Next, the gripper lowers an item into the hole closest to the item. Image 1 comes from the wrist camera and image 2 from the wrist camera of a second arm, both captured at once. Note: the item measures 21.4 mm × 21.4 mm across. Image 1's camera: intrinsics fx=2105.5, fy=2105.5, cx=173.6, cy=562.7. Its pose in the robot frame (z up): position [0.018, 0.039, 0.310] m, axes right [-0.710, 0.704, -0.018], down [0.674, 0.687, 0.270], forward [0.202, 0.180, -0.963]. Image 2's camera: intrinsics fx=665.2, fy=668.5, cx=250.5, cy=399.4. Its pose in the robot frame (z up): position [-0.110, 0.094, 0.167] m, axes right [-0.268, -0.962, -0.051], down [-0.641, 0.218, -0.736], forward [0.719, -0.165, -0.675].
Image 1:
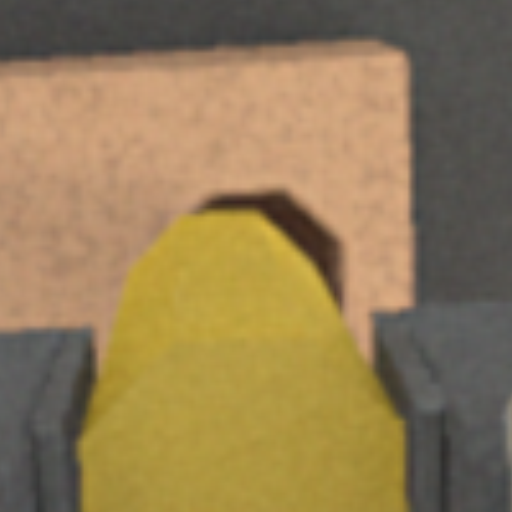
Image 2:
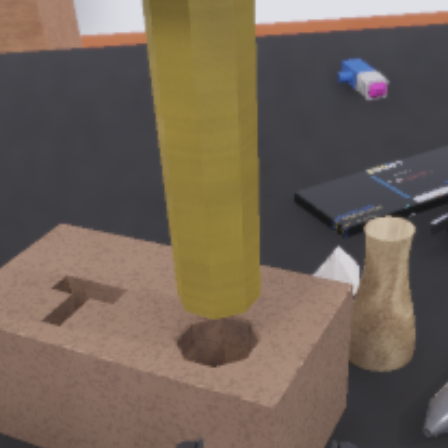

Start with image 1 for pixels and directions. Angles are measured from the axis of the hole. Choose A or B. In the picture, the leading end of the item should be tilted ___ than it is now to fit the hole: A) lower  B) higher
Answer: B

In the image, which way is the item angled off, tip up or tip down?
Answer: Tip down
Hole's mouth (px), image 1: [252, 284]
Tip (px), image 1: [221, 305]
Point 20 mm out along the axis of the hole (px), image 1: [255, 310]
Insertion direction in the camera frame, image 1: [0.02, -0.27, 0.96]
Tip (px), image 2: [218, 293]
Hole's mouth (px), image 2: [217, 339]
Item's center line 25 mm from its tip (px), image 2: [212, 210]
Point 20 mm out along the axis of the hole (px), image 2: [211, 278]
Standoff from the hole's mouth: 13 mm
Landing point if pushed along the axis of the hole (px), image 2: [222, 331]
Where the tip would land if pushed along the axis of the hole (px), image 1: [221, 290]

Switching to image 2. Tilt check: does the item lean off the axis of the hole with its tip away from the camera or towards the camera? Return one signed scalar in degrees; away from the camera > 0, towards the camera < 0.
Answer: 2

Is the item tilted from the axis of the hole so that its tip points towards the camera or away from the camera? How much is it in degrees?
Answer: 2 degrees away
